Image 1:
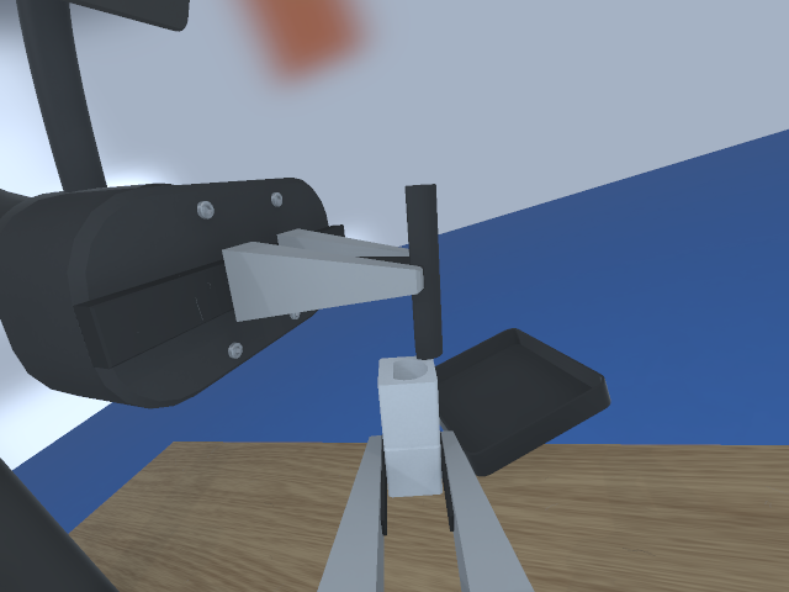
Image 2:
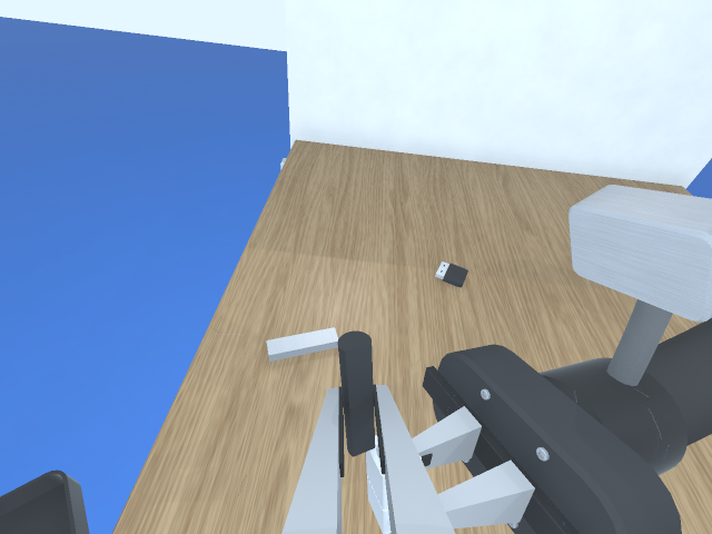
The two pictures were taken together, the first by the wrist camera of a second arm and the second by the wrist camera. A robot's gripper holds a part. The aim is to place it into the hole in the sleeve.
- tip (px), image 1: (425, 351)
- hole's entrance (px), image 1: (406, 369)
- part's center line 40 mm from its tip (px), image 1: (418, 221)
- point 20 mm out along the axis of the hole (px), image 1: (401, 303)
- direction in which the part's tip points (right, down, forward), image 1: [0.07, 0.95, 0.30]
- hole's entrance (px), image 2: (392, 449)
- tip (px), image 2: (361, 445)
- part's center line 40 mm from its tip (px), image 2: (356, 365)
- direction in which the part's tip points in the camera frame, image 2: [0.05, 0.89, 0.46]
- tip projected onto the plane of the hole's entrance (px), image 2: (361, 446)
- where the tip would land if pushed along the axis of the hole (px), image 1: (425, 352)
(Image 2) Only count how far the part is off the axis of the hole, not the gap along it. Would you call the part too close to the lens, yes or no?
No
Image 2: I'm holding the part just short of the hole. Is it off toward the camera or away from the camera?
It's off away from the camera.
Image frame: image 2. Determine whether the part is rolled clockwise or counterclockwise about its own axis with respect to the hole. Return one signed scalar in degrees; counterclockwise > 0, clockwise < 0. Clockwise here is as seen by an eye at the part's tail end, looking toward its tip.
0
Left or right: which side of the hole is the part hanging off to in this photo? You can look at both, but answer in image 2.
left
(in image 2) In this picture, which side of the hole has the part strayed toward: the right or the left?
It has strayed toward the left.
